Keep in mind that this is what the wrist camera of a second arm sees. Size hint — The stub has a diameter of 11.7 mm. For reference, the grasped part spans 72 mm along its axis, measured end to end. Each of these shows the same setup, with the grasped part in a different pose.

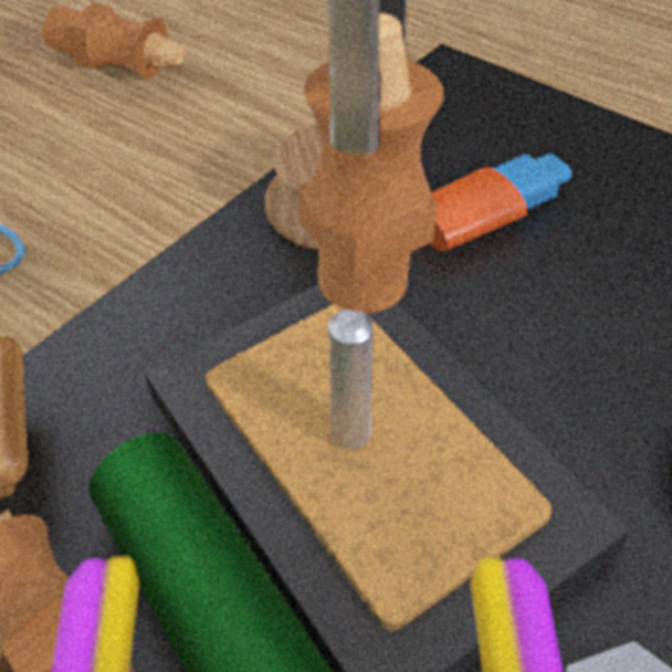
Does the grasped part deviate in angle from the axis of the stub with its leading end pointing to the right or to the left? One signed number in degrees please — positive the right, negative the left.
-2
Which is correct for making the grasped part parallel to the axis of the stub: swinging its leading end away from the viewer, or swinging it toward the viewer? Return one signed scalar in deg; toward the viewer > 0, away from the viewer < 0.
-2
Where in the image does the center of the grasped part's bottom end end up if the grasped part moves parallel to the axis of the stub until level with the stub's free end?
[361, 322]
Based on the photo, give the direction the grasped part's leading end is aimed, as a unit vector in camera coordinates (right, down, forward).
[0.01, 0.77, 0.64]

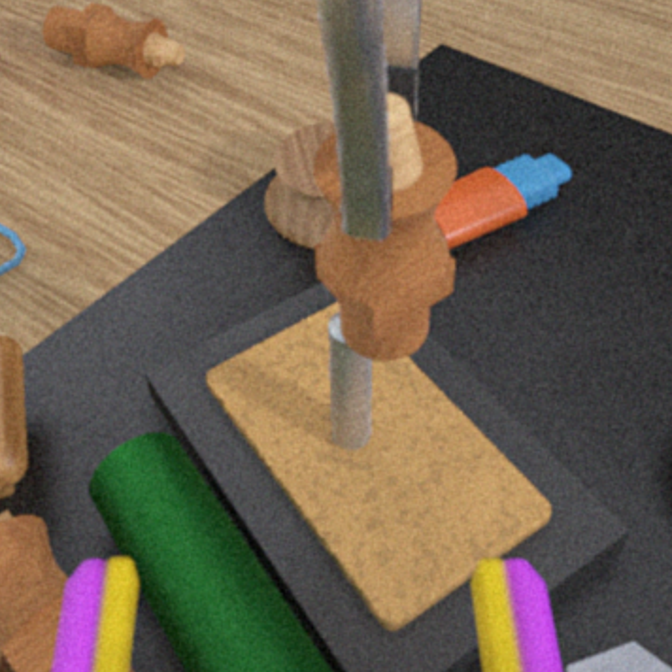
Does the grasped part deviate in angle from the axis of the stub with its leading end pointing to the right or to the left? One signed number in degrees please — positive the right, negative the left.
+1
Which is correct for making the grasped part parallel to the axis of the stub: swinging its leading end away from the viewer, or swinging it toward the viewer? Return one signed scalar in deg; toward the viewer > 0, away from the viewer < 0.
+6
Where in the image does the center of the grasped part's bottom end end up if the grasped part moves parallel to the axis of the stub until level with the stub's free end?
[383, 342]
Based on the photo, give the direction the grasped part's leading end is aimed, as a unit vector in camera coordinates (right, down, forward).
[0.08, 0.68, 0.73]

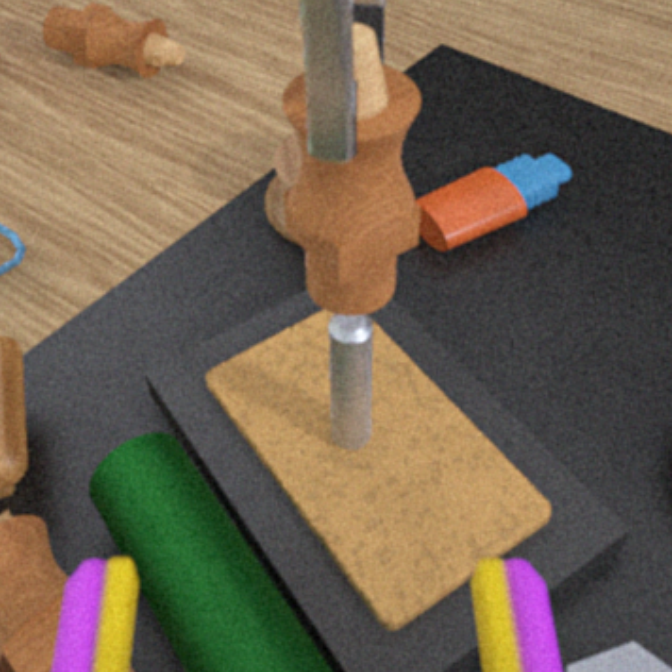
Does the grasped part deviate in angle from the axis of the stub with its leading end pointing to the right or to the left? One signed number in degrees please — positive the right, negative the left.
0
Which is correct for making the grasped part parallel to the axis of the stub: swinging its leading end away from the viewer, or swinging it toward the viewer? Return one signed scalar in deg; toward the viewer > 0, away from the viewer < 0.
0
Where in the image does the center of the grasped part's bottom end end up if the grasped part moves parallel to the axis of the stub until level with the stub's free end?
[350, 320]
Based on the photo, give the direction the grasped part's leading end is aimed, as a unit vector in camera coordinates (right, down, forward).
[0.05, 0.75, 0.66]

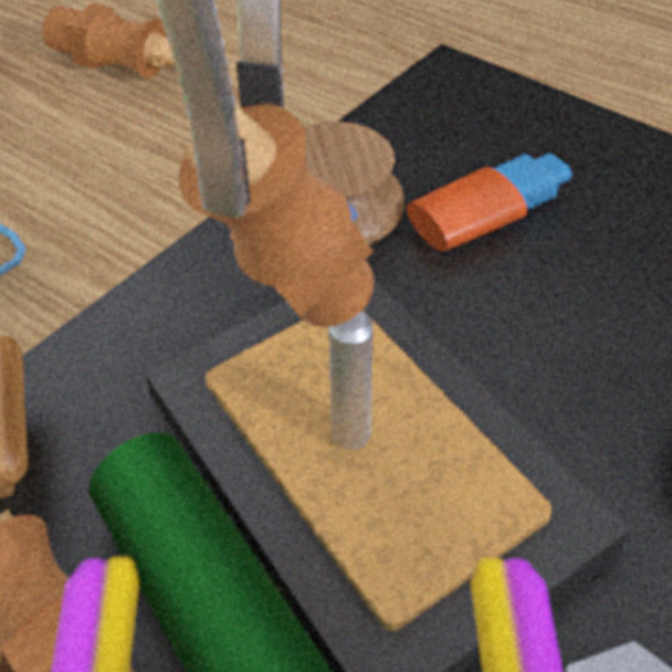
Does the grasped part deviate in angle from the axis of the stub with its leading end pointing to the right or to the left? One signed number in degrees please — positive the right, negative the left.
+19
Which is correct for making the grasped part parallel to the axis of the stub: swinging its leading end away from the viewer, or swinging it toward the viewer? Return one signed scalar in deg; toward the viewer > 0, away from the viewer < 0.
+13
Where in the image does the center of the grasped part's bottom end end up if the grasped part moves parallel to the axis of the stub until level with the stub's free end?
[333, 317]
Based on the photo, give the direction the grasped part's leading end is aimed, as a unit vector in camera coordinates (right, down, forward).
[0.38, 0.55, 0.74]

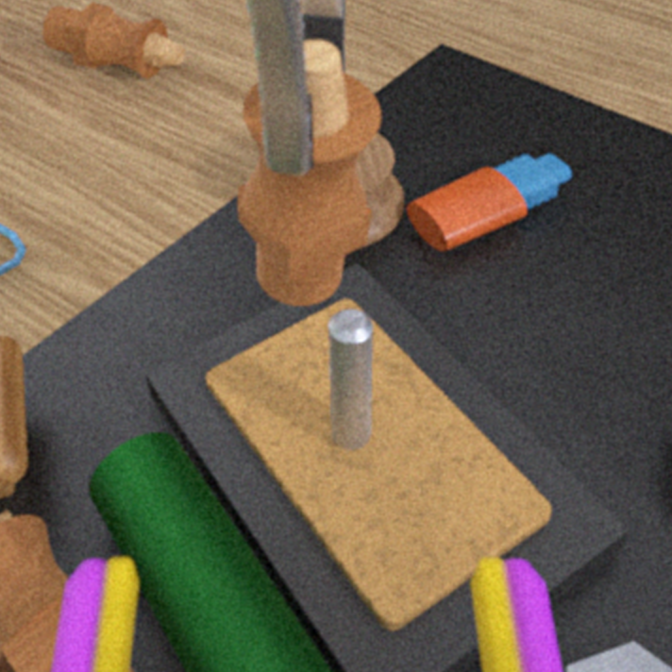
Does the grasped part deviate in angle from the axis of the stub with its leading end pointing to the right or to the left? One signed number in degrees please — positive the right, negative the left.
-5
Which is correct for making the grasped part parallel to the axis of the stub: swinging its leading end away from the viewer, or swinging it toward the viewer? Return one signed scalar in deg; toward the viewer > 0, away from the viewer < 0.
+8
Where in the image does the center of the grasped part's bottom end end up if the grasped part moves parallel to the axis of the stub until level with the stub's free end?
[300, 304]
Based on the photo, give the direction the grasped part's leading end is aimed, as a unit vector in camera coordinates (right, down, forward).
[-0.04, 0.66, 0.75]

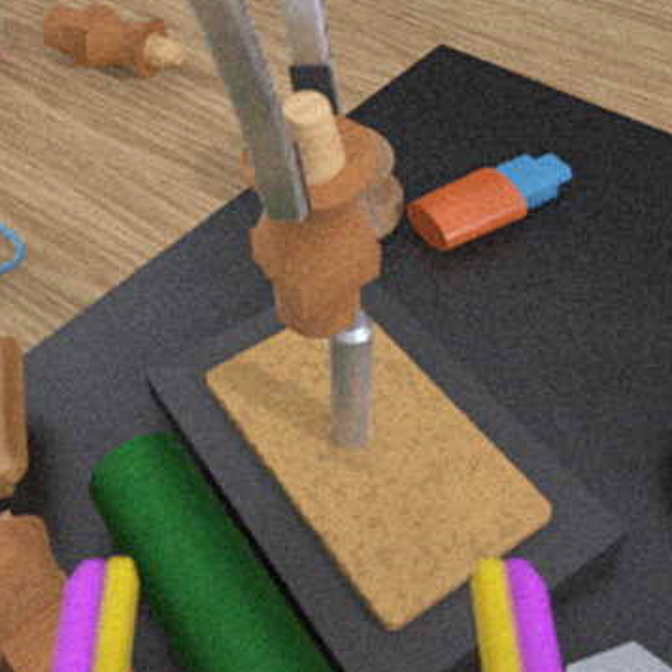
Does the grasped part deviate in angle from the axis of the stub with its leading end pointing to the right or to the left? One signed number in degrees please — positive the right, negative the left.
+1
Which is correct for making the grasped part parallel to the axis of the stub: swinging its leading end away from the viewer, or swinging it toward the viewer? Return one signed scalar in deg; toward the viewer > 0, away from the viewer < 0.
+8
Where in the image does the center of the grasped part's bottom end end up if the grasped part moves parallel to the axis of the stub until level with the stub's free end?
[318, 308]
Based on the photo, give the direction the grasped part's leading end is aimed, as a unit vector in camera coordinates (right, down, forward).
[0.06, 0.65, 0.76]

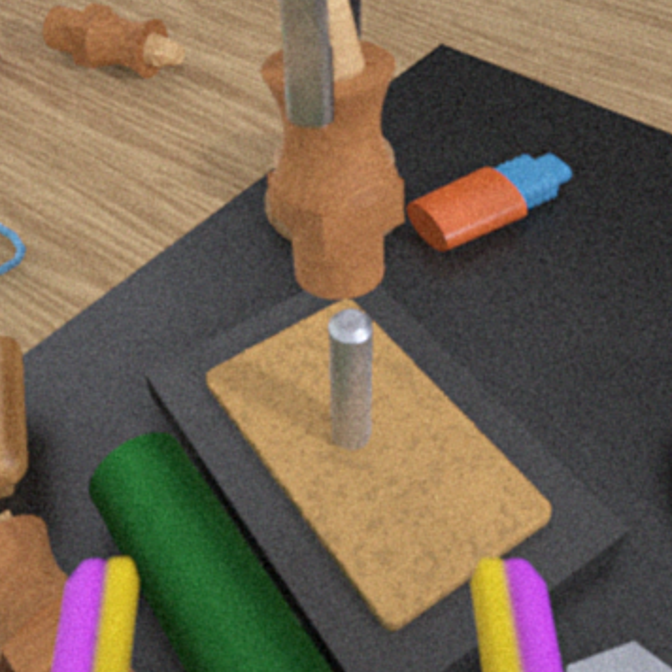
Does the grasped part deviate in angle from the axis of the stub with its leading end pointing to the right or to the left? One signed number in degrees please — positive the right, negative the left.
+2
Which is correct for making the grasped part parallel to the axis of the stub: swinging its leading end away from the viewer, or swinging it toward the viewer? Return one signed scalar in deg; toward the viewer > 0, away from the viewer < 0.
-7
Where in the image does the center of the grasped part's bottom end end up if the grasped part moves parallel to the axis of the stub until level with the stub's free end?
[340, 317]
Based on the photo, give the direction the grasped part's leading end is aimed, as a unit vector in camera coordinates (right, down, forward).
[0.08, 0.83, 0.55]

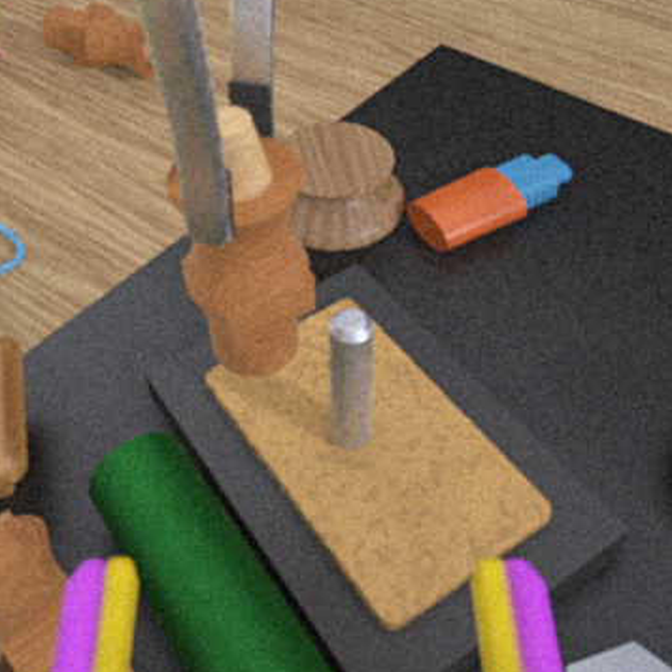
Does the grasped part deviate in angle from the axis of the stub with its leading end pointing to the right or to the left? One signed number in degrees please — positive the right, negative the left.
+1
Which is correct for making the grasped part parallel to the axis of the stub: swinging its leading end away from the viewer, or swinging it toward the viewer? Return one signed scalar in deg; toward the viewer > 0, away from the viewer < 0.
+2
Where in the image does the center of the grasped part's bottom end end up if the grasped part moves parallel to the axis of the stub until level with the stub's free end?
[256, 346]
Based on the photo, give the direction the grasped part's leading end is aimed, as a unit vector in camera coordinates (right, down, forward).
[0.06, 0.73, 0.69]
